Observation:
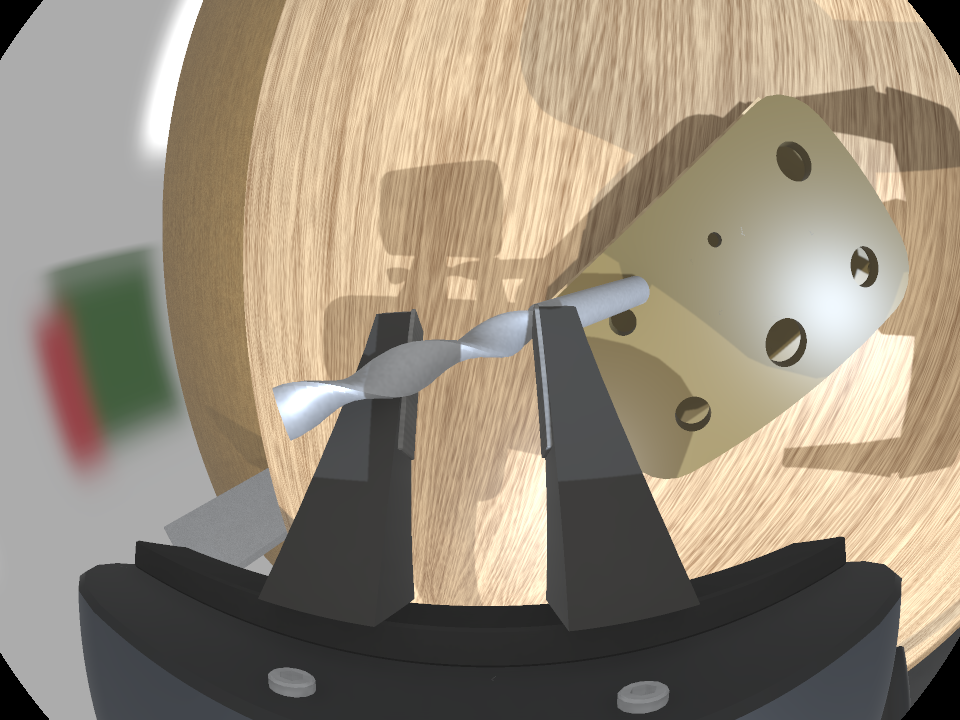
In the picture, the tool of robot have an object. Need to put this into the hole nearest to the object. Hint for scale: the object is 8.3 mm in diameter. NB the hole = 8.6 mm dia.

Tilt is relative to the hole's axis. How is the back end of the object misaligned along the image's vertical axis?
Tilted down
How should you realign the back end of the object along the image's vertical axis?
Tilt it up
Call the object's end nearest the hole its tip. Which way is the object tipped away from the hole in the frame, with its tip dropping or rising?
rising
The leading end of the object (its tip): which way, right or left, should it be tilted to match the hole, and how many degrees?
Left, 26°
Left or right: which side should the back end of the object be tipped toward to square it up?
Right
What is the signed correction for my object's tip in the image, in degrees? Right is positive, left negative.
-26°
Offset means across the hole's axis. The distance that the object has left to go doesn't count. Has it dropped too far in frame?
No
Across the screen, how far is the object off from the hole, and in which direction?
3.9 mm to the right
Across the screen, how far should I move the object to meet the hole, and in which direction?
3.9 mm to the left
